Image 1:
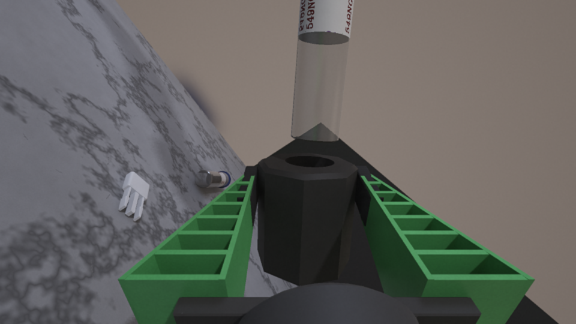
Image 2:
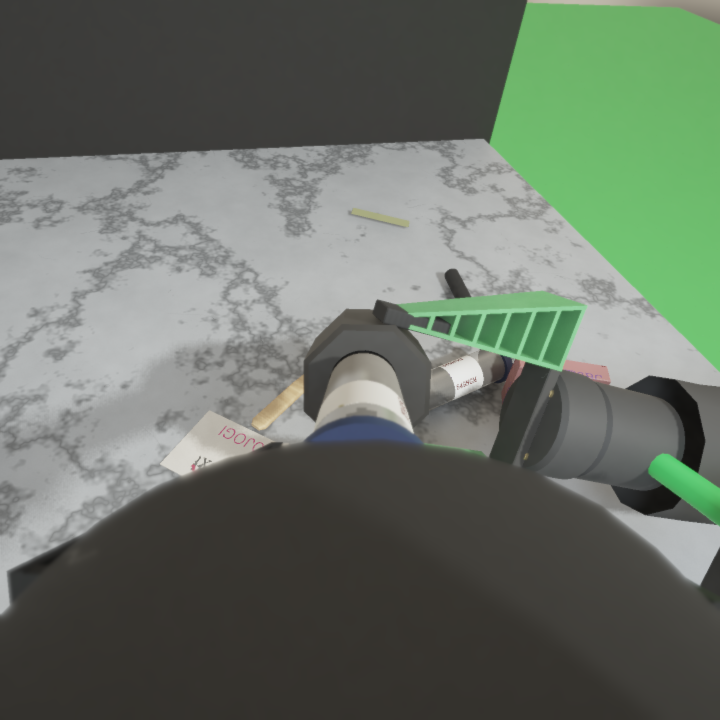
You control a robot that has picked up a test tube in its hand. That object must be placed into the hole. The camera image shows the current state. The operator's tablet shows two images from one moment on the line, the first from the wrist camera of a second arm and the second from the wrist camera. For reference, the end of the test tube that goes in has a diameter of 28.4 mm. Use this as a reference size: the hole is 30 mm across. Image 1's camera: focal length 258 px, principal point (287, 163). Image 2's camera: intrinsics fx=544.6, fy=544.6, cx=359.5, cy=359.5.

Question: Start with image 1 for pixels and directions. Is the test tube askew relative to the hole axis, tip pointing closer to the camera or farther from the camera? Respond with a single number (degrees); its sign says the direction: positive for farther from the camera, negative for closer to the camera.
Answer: -1
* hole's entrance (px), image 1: (309, 161)
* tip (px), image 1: (314, 139)

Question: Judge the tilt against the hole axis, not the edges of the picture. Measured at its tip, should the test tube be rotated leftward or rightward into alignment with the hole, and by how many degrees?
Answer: Rightward, 2°

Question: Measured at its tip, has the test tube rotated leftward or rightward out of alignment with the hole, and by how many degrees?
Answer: Leftward, 2°
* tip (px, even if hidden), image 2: (363, 386)
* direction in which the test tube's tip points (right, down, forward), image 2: [0.01, -0.16, 0.99]
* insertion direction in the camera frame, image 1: [-0.03, 0.97, 0.24]
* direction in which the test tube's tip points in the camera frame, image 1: [-0.07, 0.97, 0.22]
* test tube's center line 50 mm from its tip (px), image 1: (322, 49)
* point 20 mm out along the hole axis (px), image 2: (363, 396)
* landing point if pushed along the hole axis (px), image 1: (312, 160)
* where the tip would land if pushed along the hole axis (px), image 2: (363, 379)
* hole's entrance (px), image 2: (363, 384)
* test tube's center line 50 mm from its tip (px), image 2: (363, 420)
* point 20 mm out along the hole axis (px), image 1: (311, 128)
